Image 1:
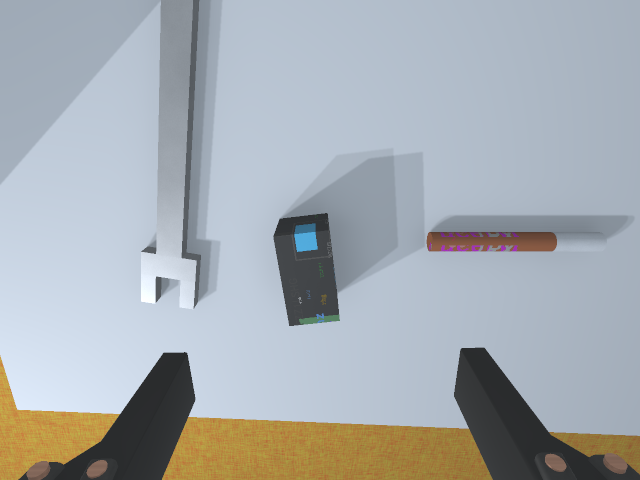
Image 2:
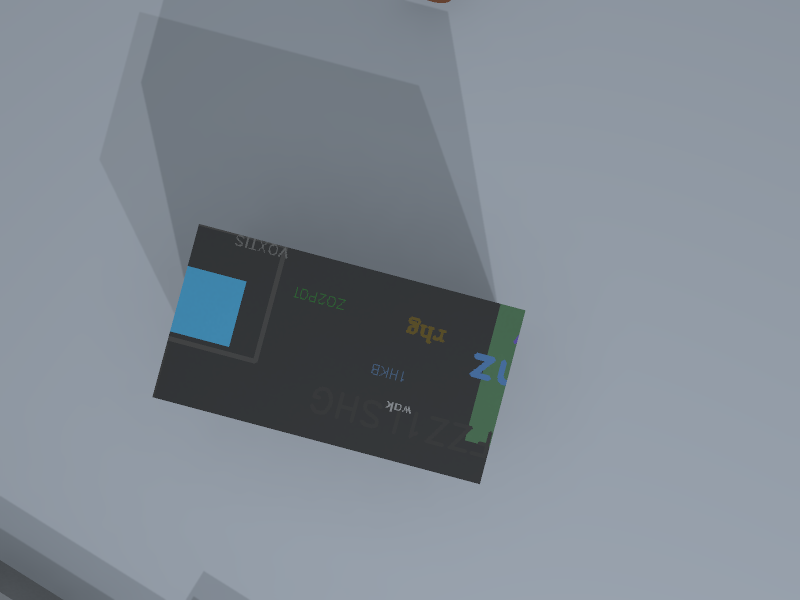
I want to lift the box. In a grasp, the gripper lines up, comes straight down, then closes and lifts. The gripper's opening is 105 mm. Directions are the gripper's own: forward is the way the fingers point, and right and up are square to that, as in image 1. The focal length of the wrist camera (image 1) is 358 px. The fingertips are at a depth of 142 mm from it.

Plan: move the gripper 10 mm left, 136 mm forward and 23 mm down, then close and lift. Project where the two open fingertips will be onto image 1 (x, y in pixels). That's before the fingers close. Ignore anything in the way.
(241, 276) and (377, 274)

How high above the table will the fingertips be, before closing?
34 mm

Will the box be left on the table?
No.

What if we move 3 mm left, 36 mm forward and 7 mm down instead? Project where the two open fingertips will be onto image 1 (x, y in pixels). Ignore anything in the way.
(211, 336) and (423, 333)

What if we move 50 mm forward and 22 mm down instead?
(228, 344) and (419, 341)

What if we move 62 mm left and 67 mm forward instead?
(122, 295) and (305, 292)

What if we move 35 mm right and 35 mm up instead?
(275, 298) and (566, 293)
